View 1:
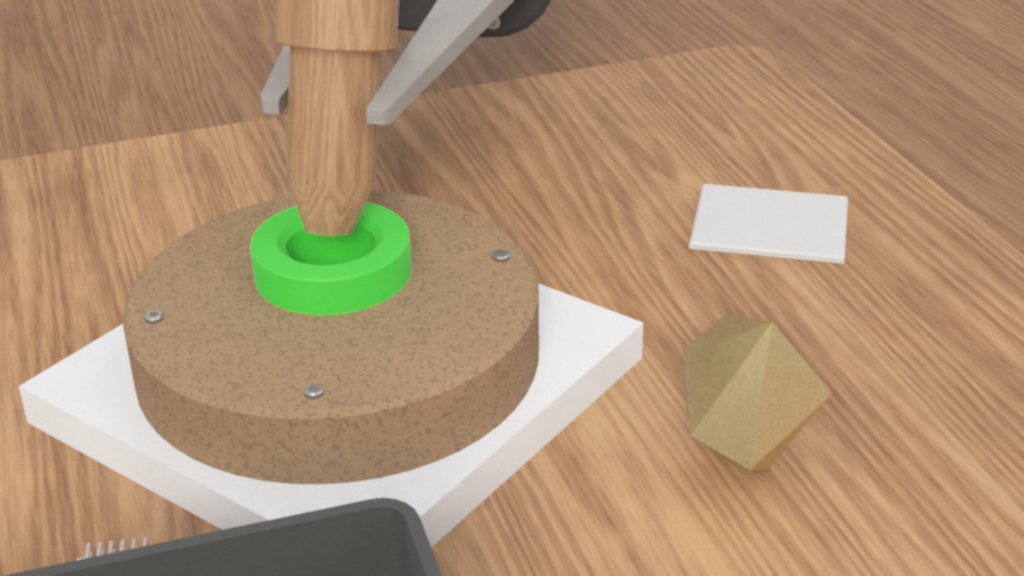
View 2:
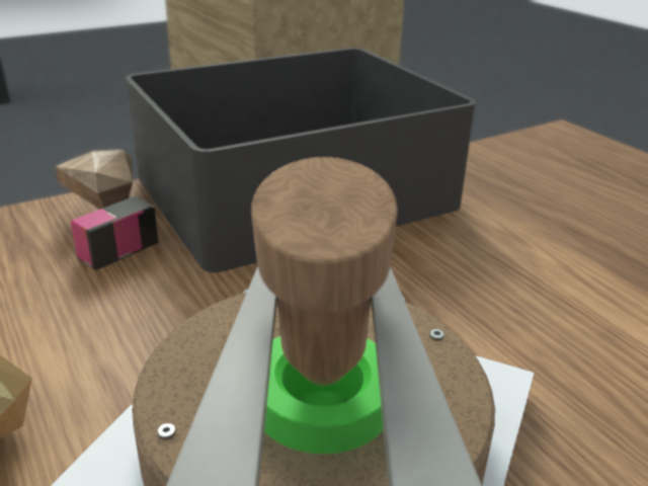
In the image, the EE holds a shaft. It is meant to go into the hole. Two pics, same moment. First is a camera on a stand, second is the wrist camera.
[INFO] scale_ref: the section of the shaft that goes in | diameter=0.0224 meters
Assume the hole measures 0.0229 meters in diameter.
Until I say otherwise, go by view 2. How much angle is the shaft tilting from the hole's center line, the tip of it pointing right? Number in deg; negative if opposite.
+1

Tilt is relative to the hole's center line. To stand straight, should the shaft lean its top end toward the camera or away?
away
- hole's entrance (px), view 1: (330, 237)
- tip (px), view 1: (328, 230)
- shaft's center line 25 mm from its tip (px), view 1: (332, 132)
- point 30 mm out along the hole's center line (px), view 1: (319, 131)
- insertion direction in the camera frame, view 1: [0.02, 0.84, 0.54]
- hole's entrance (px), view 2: (322, 371)
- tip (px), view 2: (323, 365)
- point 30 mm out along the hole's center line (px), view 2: (325, 281)
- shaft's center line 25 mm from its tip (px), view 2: (323, 313)
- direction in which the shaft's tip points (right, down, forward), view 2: [0.00, 0.65, 0.76]
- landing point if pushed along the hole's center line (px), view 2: (323, 371)
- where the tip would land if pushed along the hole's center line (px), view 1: (329, 237)

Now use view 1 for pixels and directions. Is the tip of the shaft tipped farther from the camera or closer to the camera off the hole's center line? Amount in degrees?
17° closer

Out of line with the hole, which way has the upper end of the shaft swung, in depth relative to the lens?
Away from the lens
